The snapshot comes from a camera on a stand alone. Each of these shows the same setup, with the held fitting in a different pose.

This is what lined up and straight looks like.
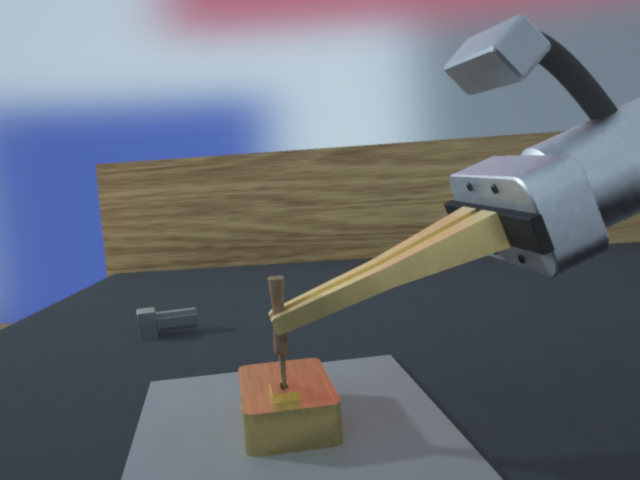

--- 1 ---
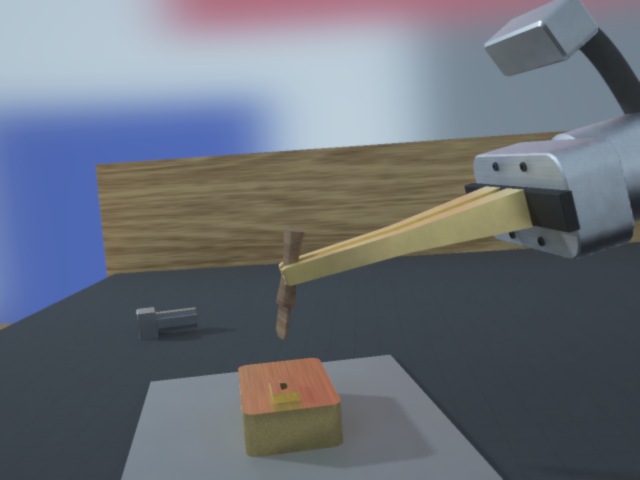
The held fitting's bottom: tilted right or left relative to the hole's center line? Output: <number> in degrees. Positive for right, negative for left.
-11

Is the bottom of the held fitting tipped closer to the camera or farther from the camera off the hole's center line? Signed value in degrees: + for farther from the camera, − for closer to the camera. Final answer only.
+4

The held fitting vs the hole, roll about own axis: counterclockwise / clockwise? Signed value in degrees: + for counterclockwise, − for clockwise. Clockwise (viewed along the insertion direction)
+21

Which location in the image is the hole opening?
(284, 385)

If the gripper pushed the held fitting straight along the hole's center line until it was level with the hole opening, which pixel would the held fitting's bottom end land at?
(285, 386)

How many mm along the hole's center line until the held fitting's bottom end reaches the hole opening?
25.1 mm

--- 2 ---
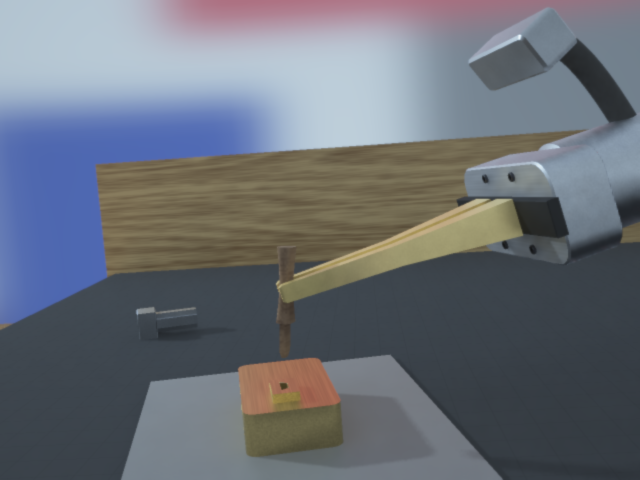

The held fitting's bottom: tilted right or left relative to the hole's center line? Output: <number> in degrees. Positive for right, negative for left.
-5

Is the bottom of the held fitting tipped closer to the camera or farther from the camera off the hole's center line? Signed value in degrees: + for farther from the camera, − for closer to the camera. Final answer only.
-3

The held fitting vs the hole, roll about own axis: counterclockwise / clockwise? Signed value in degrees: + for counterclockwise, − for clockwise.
-27

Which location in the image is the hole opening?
(284, 385)

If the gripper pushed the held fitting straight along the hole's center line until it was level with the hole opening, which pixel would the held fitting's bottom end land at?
(287, 386)

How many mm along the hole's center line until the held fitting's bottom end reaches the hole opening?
15.3 mm

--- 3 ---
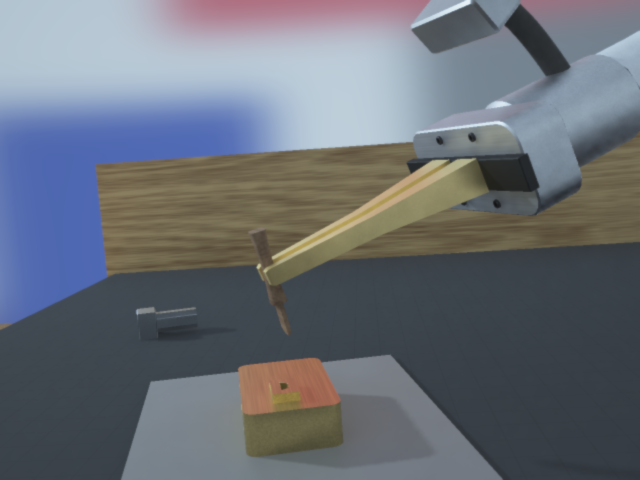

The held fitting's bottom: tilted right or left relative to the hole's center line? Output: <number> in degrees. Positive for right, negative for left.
+12

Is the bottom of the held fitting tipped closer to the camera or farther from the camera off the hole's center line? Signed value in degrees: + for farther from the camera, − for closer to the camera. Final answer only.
+4

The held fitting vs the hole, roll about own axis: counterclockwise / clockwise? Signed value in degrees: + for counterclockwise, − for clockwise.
+11

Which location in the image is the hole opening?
(284, 385)

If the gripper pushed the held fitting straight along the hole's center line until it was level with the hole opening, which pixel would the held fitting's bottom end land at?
(292, 383)

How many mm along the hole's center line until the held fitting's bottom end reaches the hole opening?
25.8 mm

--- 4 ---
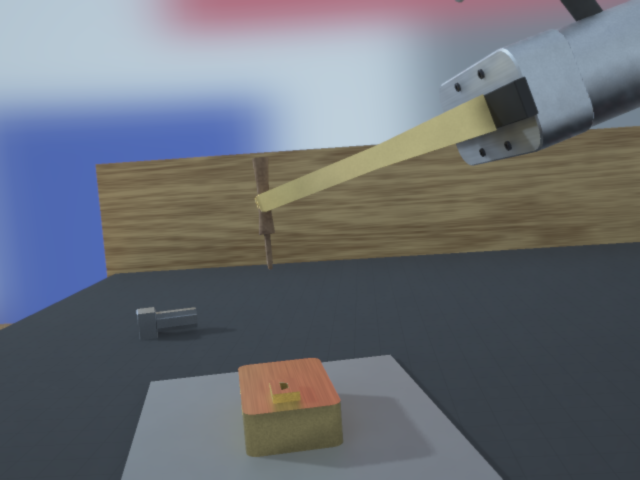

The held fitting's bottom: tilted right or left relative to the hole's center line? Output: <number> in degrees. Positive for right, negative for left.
+1

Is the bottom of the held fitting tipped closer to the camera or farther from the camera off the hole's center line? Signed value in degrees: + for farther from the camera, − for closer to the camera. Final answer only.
-7

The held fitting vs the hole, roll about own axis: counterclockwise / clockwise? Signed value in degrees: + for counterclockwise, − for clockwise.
0

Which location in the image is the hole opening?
(284, 385)

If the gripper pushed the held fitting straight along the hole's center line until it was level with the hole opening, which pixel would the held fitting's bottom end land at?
(279, 385)

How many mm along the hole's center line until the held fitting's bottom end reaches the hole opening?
59.7 mm

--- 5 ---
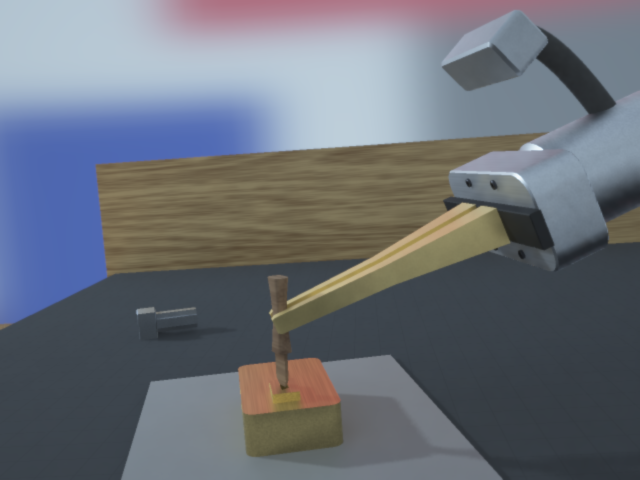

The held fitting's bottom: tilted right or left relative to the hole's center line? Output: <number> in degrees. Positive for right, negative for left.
-1

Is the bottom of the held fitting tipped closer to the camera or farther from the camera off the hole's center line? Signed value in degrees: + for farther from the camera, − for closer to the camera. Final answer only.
0

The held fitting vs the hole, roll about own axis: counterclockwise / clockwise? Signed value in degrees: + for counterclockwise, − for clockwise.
+23

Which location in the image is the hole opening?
(284, 385)

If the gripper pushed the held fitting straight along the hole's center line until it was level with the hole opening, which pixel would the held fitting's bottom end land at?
(283, 385)

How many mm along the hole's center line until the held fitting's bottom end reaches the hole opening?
0.4 mm

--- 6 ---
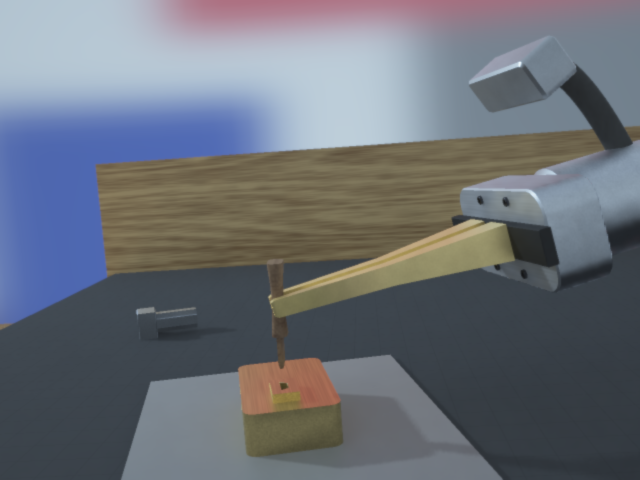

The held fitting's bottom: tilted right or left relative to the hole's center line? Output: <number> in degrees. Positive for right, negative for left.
0

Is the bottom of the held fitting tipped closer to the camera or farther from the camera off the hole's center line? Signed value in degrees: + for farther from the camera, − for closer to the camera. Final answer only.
+4

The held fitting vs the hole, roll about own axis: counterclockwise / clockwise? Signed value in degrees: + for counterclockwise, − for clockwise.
-13

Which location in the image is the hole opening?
(284, 385)

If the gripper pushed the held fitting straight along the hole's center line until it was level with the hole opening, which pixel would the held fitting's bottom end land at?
(283, 382)

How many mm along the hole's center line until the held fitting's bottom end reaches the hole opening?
8.2 mm

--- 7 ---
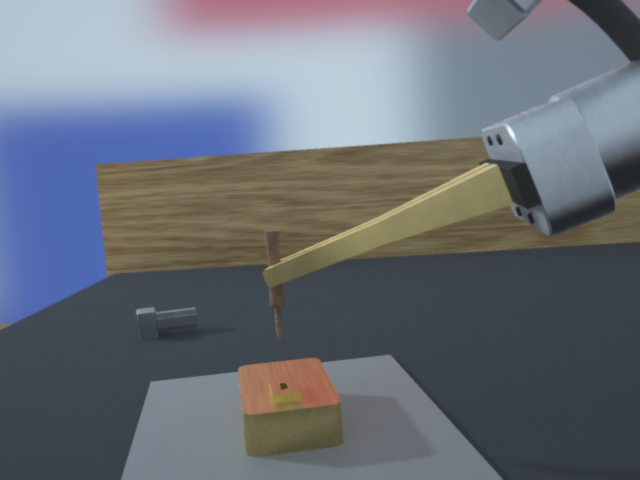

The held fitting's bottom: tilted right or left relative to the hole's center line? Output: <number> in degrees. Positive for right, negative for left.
0

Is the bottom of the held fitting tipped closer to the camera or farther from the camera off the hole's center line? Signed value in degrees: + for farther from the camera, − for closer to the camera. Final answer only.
0

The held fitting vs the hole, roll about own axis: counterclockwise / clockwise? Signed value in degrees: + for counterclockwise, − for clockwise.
0

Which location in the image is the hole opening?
(284, 385)

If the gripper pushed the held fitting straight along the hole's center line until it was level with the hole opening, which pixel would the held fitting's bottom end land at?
(283, 385)

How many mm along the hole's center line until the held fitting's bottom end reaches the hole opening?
23.9 mm
